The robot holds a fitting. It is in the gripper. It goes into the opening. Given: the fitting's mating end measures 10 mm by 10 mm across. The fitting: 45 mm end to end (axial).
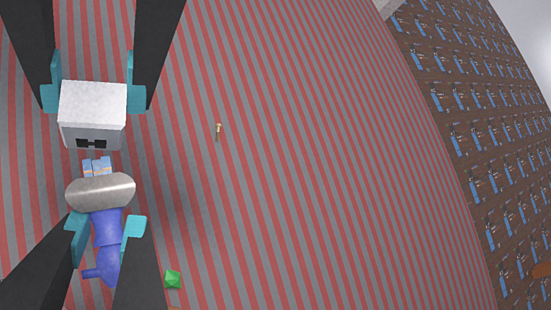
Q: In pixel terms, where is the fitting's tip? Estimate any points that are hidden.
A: (97, 160)
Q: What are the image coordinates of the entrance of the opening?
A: (91, 143)
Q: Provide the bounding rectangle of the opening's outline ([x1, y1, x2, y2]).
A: [75, 138, 106, 148]
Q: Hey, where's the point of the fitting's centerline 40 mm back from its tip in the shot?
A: (116, 271)
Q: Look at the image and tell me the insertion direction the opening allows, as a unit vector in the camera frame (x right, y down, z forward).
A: [-0.04, -0.95, 0.31]
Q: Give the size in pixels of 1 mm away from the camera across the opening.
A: 0.8
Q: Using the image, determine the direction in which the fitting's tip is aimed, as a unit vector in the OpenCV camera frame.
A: [-0.21, -0.95, 0.25]
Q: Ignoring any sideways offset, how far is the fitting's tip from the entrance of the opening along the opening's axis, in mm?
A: 6.3 mm
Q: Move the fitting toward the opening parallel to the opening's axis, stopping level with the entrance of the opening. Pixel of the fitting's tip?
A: (97, 143)
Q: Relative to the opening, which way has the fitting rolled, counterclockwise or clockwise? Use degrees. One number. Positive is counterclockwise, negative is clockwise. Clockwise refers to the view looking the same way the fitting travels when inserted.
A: 5
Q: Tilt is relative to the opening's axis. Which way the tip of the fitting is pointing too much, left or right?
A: It points too much to the left.
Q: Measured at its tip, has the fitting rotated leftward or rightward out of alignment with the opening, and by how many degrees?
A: Leftward, 11°
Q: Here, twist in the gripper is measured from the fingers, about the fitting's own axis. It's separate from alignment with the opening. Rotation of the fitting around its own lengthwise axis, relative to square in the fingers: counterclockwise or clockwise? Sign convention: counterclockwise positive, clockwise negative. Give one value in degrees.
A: -4
